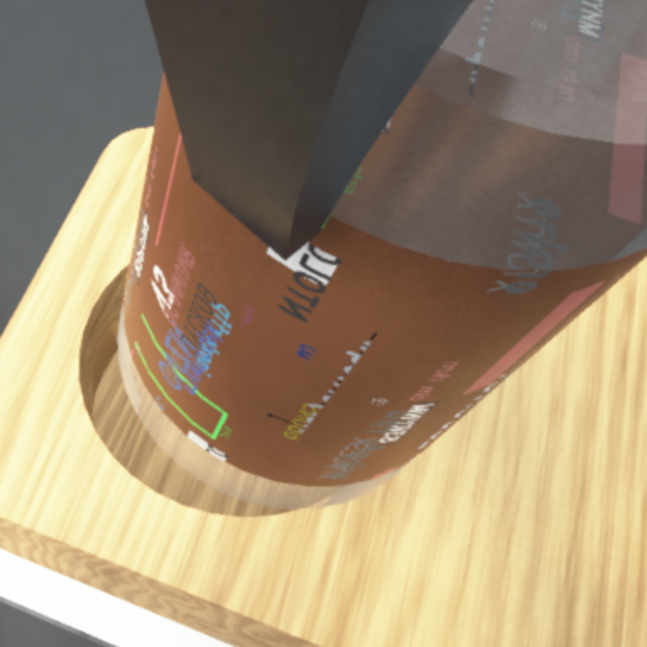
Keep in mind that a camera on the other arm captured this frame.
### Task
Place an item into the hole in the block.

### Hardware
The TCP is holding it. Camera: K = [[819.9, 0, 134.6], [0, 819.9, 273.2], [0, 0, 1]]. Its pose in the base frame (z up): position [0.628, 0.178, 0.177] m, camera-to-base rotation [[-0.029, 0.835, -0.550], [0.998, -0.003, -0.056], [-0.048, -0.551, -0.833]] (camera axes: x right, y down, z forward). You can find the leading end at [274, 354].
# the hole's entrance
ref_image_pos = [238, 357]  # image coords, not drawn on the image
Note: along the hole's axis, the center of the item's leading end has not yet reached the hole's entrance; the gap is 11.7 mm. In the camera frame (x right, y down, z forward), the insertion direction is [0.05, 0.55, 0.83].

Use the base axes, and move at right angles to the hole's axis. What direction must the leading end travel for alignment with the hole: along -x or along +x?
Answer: -x

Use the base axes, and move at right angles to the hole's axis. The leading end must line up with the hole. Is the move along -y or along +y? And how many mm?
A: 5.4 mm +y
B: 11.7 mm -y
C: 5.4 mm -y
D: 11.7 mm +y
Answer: C

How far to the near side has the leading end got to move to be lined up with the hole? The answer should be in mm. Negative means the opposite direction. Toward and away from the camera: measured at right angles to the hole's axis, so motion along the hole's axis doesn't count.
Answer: -4.4

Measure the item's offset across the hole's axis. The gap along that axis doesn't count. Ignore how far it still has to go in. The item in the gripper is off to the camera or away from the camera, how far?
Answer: To the camera, 4.4 mm.

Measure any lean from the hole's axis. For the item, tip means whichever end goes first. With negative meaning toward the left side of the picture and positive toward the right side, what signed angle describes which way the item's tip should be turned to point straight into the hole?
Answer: +9°

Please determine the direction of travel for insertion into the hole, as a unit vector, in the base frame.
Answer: [0.00, 0.00, -1.00]

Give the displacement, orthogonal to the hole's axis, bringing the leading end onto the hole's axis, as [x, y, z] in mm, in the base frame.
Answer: [-5.5, -5.4, 0.0]

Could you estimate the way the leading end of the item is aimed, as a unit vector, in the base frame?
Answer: [-0.02, -0.15, -0.99]

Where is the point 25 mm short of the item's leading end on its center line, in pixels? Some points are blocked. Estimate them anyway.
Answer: [316, 278]

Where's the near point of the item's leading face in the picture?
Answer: [254, 494]

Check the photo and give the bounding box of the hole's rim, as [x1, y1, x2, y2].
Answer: [78, 228, 402, 516]

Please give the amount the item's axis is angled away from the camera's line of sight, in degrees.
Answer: 31

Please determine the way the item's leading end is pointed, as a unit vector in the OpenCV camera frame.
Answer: [-0.10, 0.53, 0.84]

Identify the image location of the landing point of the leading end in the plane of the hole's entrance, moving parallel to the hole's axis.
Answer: [268, 383]
